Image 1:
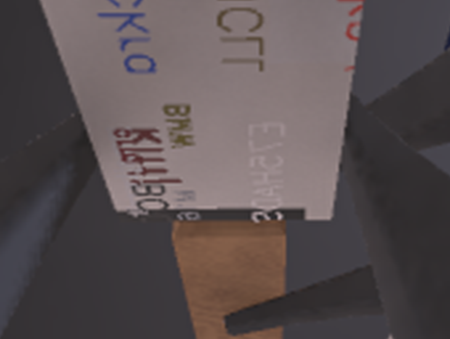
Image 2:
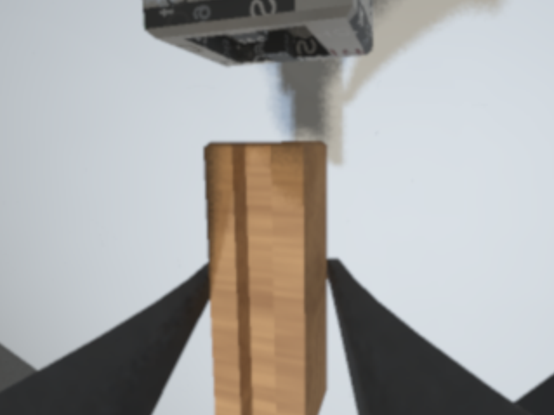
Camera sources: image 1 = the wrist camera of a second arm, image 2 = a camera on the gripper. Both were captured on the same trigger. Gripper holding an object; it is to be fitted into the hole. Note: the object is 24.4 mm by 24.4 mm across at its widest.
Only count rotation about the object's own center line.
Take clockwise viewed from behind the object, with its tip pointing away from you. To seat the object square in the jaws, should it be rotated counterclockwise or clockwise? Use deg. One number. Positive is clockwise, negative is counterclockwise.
17
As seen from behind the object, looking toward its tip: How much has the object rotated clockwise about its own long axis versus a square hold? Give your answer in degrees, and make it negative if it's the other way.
-17
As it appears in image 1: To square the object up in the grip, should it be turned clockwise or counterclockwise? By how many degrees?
Counterclockwise, 17°
